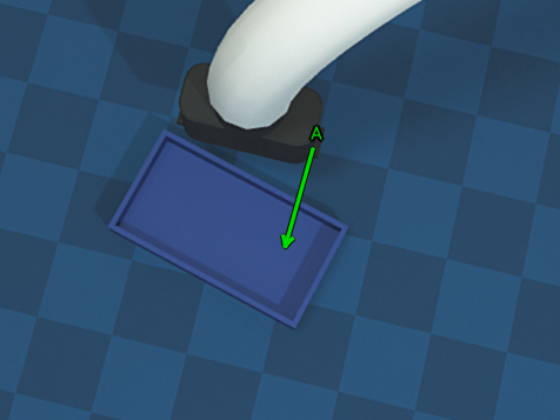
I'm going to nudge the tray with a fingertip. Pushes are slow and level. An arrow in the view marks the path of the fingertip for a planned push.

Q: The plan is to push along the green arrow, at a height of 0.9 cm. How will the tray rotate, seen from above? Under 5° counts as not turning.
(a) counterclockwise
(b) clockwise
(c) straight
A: b
